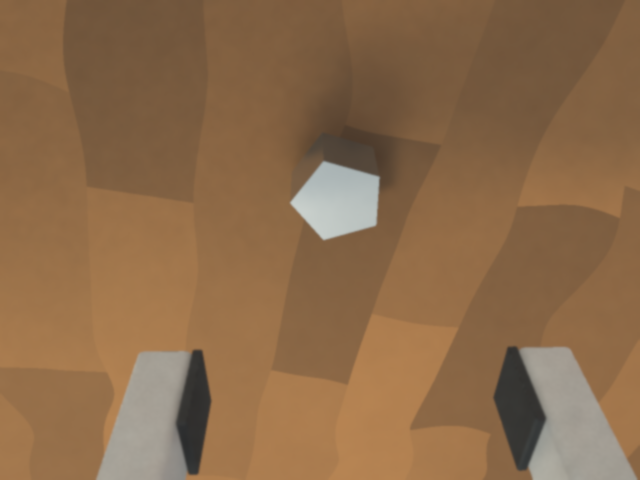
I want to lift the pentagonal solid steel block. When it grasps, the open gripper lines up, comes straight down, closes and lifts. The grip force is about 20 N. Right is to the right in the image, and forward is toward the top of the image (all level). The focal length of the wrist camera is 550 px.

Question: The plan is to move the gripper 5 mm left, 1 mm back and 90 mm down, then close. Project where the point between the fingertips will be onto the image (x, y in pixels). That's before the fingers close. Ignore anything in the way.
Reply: (325, 194)

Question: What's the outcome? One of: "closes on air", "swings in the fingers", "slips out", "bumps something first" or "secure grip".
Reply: secure grip

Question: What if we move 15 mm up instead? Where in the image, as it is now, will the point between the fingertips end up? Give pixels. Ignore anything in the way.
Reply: (358, 424)

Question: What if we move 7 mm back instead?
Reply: (352, 391)
